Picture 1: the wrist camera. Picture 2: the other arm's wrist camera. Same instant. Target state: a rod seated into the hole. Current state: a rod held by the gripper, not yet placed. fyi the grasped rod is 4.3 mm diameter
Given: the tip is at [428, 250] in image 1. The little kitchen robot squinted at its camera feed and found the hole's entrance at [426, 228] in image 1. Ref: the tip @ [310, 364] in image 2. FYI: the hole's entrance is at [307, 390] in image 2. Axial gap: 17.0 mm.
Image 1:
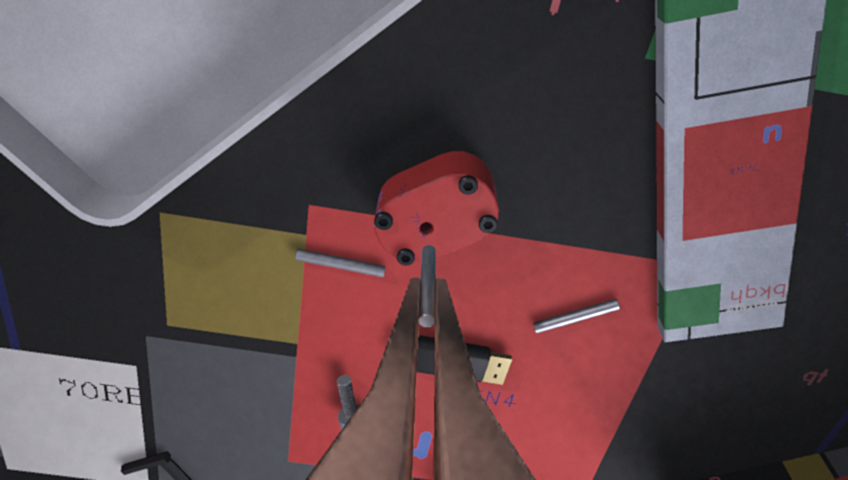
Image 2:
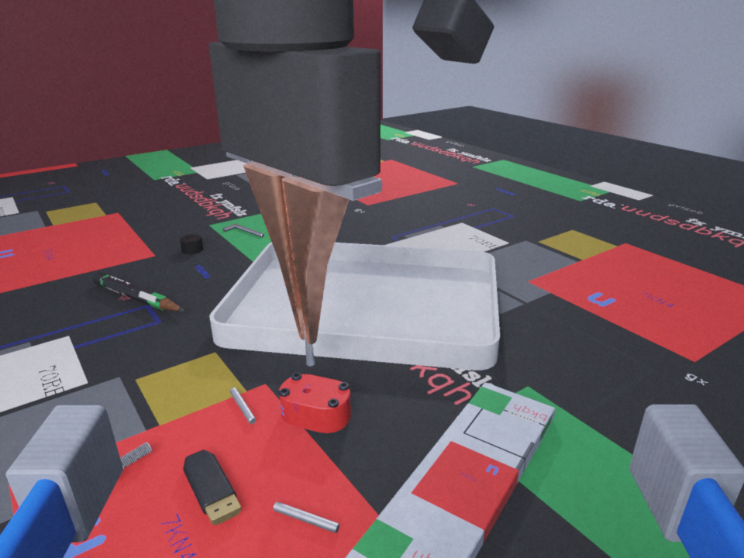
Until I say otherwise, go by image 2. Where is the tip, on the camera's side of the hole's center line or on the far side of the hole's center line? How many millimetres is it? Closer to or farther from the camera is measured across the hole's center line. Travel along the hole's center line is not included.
Far side, 0.8 mm
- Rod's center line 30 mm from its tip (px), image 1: [427, 314]
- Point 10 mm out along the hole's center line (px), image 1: [425, 245]
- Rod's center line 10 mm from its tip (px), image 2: [309, 349]
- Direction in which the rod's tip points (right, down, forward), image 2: [0.01, 0.89, 0.45]
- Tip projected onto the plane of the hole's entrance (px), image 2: [312, 388]
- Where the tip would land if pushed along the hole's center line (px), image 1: [429, 221]
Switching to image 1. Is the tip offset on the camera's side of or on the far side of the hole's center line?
Camera's side
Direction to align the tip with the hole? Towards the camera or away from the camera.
Away
